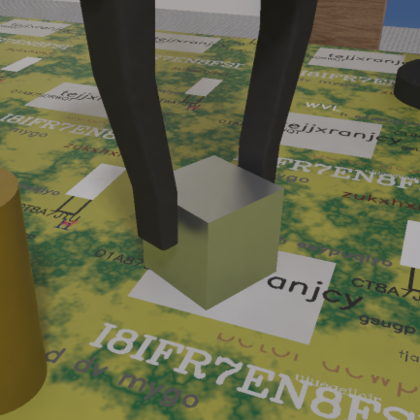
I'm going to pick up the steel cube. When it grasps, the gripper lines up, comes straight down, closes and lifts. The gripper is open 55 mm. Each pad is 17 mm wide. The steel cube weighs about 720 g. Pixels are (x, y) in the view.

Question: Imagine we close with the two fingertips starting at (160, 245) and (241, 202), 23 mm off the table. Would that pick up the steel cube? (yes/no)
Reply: yes
